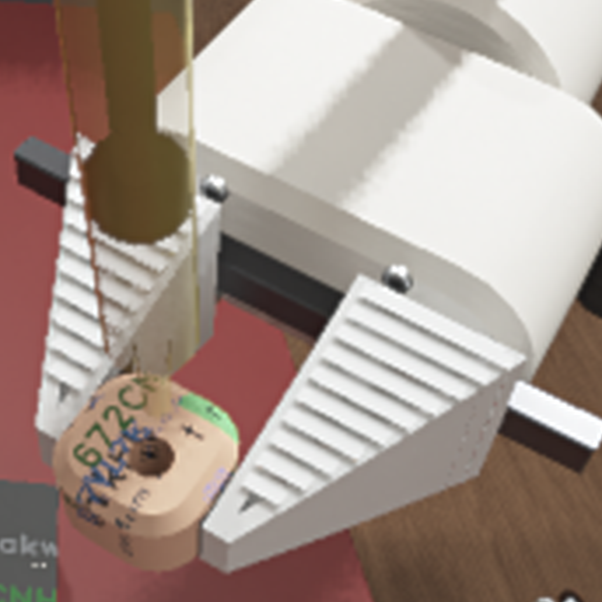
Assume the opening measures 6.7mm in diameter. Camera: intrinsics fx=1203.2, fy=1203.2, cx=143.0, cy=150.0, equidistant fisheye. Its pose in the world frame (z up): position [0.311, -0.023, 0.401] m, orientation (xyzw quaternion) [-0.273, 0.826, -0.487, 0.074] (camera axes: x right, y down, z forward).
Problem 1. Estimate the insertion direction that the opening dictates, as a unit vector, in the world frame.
[0.00, -0.36, -0.93]
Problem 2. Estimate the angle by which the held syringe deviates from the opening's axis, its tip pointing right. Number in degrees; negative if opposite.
0
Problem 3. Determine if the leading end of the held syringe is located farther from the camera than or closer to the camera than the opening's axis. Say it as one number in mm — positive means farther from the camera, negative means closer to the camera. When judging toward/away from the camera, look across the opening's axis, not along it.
1.7
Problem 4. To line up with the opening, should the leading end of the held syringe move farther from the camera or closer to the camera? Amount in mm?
1.7 mm closer
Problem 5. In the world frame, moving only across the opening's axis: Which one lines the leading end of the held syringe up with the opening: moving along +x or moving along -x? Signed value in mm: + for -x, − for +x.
-0.1
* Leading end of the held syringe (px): (156, 406)
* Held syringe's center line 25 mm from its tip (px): (148, 303)
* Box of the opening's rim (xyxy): [127, 436, 174, 477]
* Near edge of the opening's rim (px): (153, 477)
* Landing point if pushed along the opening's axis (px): (160, 445)
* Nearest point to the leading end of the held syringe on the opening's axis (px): (146, 417)
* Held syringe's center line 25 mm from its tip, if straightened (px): (146, 303)
